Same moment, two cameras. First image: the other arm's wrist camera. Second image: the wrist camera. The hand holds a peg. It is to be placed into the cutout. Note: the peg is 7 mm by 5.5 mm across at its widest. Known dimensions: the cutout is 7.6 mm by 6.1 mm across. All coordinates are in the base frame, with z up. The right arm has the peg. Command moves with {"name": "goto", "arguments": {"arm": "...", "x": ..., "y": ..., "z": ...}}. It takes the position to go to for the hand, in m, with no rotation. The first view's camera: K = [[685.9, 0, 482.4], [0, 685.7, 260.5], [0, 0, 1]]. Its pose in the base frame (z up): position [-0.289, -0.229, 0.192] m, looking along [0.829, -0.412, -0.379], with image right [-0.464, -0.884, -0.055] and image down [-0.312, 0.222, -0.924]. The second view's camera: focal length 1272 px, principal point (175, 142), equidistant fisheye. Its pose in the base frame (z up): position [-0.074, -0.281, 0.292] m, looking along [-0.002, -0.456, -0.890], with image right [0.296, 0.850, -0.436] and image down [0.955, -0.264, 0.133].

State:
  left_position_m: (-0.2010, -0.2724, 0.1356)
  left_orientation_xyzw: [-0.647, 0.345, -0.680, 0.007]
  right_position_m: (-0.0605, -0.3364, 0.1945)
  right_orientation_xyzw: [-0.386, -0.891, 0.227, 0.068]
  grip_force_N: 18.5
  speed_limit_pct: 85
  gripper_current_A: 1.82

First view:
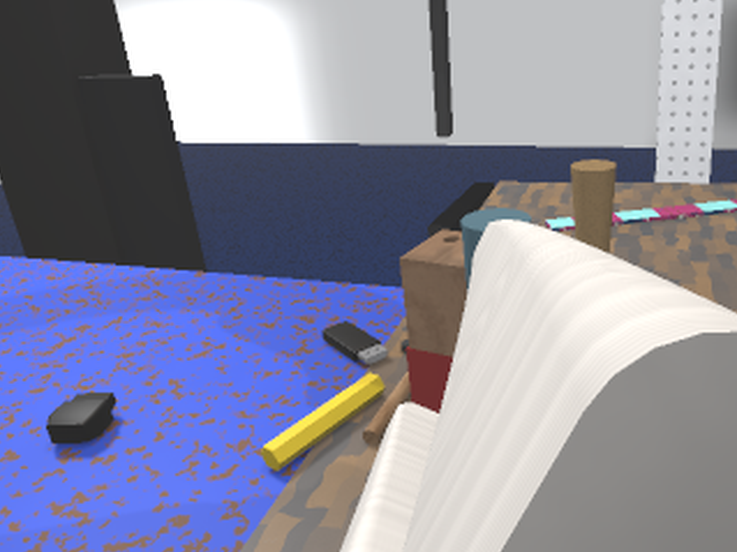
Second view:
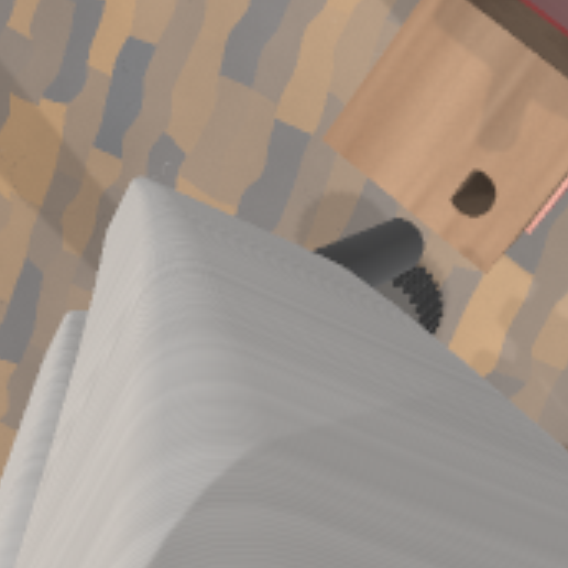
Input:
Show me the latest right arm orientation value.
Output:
[-0.386, -0.891, 0.227, 0.068]

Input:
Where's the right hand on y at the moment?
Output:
-0.3364 m

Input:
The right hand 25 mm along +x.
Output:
{"name": "goto", "arguments": {"arm": "right", "x": -0.0355, "y": -0.3364, "z": 0.1945}}
